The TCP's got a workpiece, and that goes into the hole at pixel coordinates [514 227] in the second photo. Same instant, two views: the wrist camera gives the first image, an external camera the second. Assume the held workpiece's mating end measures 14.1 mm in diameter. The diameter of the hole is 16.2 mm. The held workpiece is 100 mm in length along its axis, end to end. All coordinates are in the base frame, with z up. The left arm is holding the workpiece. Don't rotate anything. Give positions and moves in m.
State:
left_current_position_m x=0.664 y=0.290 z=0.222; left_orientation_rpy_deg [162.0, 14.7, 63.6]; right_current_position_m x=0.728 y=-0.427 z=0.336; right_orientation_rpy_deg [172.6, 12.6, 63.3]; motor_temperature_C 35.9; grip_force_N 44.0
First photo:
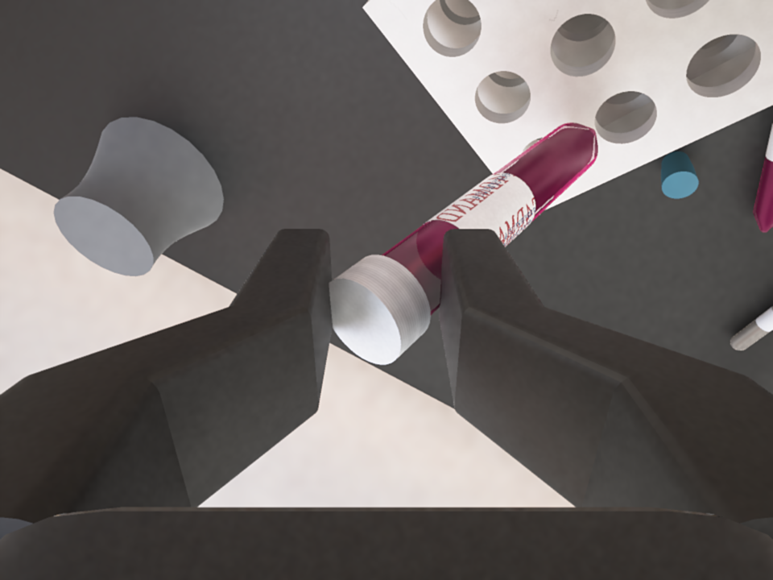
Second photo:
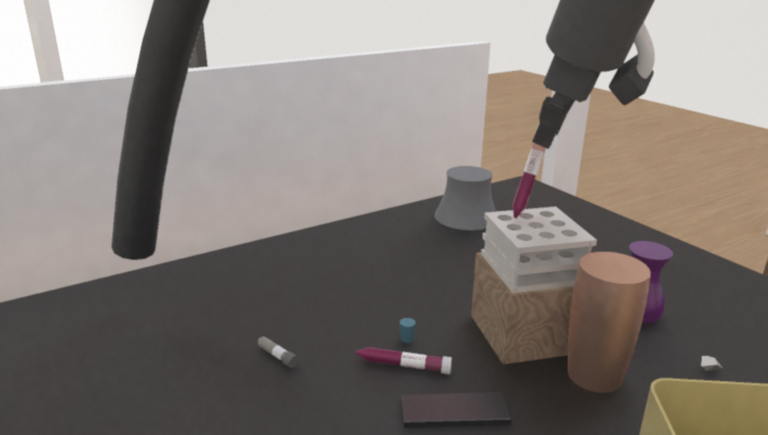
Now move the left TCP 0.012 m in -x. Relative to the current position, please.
x=-0.012 y=0.000 z=0.000
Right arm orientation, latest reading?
[172.6, 12.6, 63.3]
